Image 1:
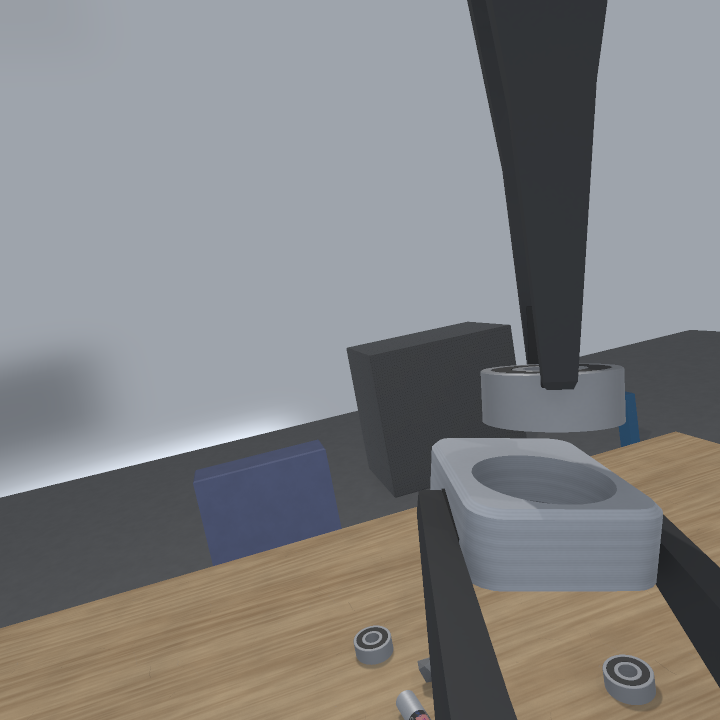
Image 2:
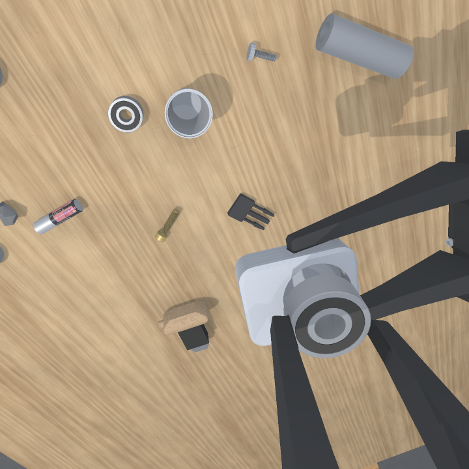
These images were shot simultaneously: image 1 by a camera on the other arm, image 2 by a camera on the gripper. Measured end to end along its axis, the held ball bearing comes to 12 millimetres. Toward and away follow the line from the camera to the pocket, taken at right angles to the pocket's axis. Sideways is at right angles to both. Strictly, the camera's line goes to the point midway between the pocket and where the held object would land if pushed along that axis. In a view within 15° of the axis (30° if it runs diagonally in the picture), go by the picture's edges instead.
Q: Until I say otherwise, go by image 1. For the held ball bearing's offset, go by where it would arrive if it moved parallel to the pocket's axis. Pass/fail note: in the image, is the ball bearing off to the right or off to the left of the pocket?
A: Off to the right
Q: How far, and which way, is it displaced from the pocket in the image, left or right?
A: 1.2 mm right
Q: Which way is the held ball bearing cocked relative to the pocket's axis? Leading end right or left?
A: Right
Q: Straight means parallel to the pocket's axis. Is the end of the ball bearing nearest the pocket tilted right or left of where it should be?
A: right
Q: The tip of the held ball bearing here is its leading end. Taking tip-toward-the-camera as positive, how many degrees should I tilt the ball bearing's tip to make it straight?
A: -4 degrees
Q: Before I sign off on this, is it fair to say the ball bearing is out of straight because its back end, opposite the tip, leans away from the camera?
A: Yes
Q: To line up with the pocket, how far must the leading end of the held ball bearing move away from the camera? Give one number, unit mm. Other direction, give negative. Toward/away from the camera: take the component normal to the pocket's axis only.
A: -3.4
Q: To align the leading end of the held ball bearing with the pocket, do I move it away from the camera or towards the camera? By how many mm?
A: Towards, 3.4 mm
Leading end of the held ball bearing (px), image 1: [551, 419]
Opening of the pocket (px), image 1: [541, 476]
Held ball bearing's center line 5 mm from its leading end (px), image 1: [550, 397]
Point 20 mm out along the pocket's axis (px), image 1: [547, 389]
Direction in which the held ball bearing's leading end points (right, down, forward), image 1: [0.05, 1.00, 0.05]
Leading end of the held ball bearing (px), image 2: [321, 307]
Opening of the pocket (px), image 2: [318, 296]
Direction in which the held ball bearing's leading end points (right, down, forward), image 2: [-0.04, -0.41, 0.91]
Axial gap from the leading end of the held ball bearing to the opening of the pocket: 12.5 mm
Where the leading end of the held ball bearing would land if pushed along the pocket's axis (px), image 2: [311, 292]
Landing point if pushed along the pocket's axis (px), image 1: [547, 472]
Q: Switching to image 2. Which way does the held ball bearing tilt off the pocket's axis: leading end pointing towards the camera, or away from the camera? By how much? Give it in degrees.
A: Towards, 1°
